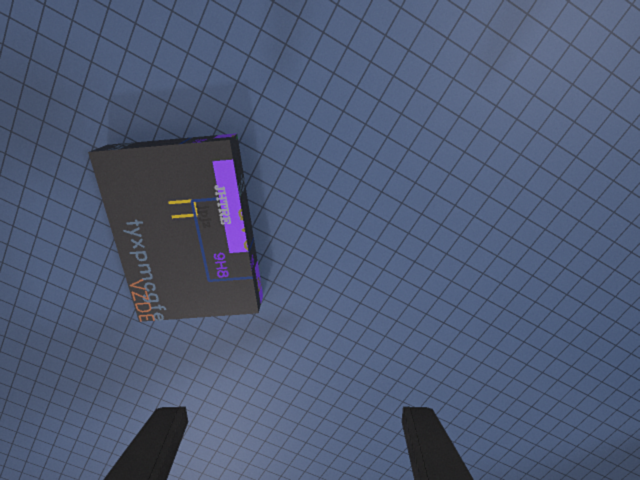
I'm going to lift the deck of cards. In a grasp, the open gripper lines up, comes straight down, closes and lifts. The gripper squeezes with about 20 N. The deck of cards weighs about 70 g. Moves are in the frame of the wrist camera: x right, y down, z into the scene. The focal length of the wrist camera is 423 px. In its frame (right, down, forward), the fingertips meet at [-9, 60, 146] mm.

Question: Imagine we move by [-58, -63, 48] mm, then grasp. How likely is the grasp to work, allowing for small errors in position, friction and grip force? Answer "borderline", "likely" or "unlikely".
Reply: borderline

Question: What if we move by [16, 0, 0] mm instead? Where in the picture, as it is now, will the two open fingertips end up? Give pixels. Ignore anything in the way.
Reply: [235, 413] and [449, 413]

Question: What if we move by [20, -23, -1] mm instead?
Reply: [245, 346] and [462, 346]

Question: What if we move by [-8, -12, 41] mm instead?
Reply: [197, 347] and [365, 347]

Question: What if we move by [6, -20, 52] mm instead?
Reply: [235, 324] and [393, 323]

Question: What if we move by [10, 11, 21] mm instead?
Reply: [230, 419] and [418, 419]
